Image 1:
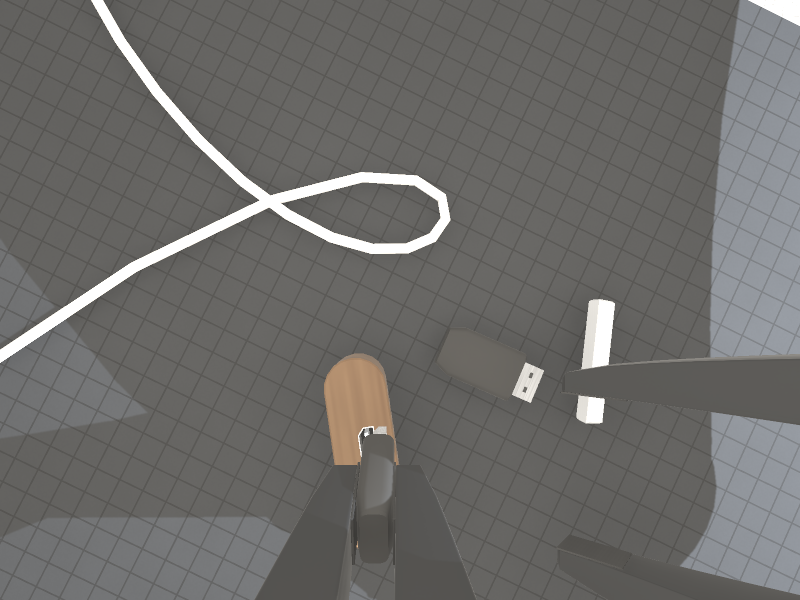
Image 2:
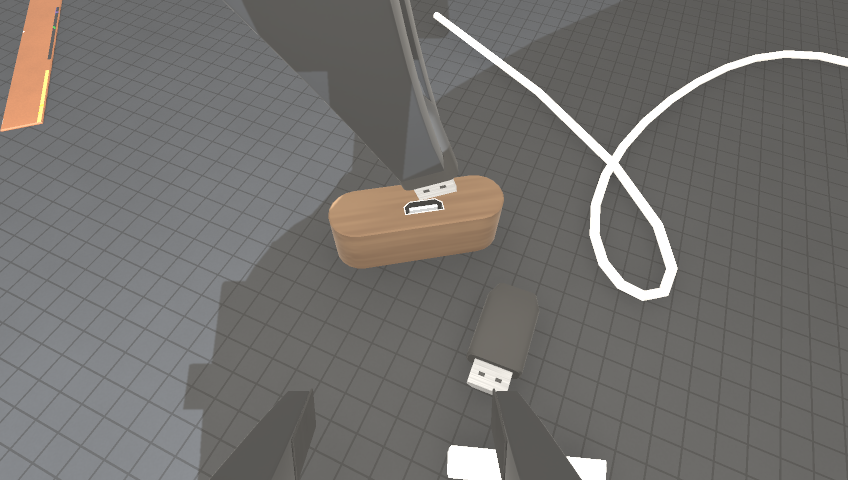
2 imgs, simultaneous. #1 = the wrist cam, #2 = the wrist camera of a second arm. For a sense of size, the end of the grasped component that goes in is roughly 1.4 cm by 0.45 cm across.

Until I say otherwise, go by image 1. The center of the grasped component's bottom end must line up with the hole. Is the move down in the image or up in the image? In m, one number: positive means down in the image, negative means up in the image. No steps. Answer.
0.005

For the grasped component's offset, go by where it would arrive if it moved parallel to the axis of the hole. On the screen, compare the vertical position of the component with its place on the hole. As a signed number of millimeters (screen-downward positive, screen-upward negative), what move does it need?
+5 mm
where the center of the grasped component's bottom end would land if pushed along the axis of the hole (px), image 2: (436, 214)
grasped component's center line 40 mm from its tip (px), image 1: (374, 535)

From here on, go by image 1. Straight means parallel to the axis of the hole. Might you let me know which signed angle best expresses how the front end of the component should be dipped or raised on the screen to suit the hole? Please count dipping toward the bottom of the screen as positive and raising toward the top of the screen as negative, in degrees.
+20°

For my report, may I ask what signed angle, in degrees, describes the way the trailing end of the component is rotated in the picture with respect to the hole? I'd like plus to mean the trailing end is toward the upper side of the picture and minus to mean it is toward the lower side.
-20°
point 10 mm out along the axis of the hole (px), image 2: (423, 189)
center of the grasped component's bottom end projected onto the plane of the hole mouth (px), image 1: (380, 434)

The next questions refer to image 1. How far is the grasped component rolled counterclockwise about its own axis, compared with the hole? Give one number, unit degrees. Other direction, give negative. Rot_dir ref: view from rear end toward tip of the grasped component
-8

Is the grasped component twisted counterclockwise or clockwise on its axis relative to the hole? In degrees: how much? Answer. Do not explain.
clockwise, 8°
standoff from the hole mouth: 0.014 m
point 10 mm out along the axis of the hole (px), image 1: (367, 456)

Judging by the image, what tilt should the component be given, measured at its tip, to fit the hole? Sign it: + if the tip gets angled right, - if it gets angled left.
-2°

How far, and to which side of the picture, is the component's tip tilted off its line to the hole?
2° to the right
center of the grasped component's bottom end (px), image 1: (380, 444)

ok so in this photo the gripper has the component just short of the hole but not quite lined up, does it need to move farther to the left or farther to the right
farther to the left
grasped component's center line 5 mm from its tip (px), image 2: (433, 182)
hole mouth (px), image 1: (368, 448)
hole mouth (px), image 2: (423, 206)
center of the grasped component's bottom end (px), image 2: (438, 191)
